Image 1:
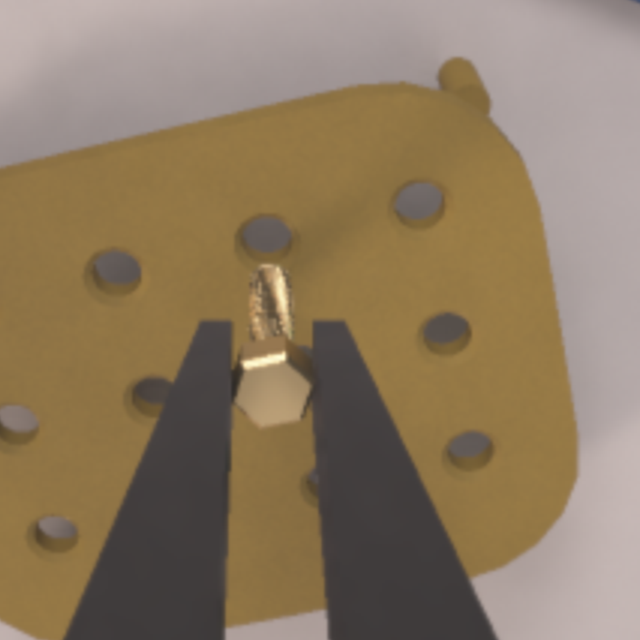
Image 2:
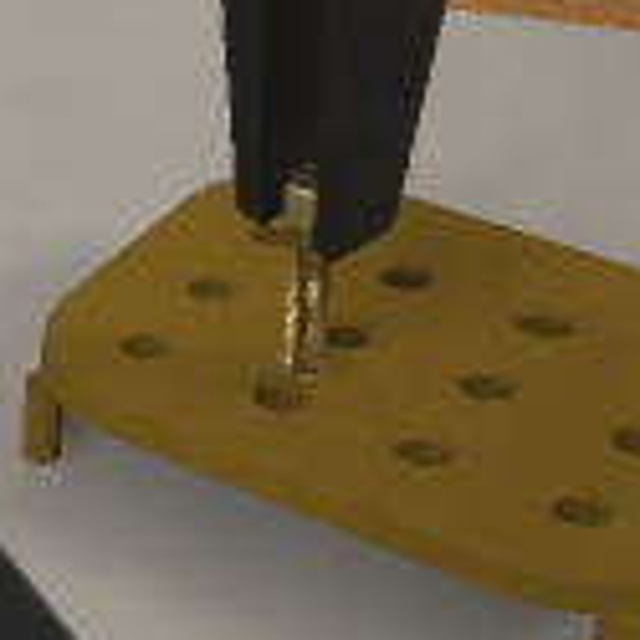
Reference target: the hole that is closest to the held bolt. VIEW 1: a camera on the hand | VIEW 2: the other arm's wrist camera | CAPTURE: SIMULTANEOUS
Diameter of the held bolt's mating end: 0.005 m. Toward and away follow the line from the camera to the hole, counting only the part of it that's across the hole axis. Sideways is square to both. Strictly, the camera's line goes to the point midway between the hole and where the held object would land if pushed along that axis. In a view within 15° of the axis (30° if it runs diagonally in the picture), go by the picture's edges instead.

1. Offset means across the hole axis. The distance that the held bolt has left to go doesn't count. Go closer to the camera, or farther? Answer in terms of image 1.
Closer.
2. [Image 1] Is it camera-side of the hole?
No.
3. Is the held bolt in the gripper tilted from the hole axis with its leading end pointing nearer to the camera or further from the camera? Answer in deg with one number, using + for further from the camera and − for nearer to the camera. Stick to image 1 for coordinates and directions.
1
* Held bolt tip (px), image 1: (270,282)
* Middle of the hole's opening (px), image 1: (267,244)
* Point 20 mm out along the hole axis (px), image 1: (268,320)
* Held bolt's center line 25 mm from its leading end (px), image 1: (272,381)
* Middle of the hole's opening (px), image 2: (278,392)
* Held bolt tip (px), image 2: (300,369)
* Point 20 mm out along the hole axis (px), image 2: (295,255)
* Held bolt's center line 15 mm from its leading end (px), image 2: (312,267)
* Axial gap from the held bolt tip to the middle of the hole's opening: 2 mm
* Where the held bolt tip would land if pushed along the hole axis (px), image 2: (299,379)
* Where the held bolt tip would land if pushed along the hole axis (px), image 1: (270,276)
